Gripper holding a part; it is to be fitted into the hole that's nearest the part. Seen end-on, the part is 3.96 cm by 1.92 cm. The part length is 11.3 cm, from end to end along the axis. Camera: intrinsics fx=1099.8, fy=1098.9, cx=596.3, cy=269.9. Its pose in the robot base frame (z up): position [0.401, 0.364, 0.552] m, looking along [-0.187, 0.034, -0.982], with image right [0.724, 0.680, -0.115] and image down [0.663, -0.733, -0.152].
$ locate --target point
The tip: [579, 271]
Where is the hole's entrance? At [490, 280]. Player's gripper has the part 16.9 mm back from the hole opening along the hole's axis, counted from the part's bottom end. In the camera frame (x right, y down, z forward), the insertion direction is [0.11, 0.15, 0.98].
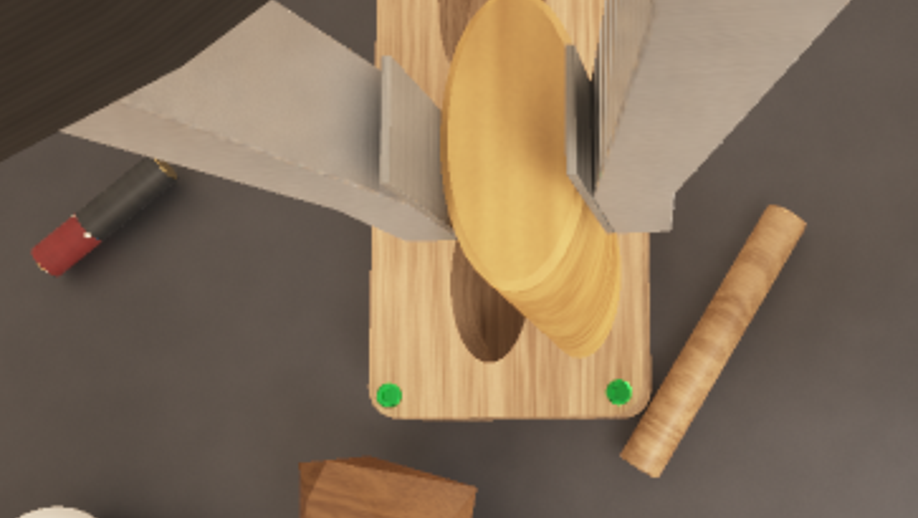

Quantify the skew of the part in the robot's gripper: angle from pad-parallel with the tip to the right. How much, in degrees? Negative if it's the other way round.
-4
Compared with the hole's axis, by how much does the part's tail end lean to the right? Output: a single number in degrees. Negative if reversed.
3
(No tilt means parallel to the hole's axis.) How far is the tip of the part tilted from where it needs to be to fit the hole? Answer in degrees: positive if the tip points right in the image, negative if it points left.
-3°
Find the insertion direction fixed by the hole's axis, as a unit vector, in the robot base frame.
[0.00, 0.00, -1.00]
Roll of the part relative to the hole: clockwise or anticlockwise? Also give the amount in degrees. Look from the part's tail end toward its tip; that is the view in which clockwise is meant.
0°
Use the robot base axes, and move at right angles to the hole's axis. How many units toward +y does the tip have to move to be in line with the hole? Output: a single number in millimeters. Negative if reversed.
-16
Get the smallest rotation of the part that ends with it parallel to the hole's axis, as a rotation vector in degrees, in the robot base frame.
[2, -2, 0]
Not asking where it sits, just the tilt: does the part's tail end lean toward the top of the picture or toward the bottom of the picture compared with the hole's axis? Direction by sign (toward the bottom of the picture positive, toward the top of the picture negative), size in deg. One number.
0
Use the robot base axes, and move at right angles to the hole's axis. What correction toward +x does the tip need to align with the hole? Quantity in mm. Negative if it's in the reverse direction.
-18
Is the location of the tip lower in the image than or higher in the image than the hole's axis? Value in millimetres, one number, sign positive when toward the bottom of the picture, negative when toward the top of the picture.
1
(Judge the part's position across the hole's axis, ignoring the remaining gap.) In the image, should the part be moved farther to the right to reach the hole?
No
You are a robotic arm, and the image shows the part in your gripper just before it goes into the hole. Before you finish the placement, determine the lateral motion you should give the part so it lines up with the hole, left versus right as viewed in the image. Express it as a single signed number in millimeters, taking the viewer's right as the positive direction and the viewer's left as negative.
-24 mm
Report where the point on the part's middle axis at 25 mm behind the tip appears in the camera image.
[570, 253]
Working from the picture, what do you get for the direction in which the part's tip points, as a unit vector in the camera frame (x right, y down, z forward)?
[0.06, 0.15, 0.99]
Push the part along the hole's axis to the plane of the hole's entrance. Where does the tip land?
[588, 282]
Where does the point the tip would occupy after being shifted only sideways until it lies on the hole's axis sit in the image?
[474, 270]
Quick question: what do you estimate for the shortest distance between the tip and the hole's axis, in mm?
24
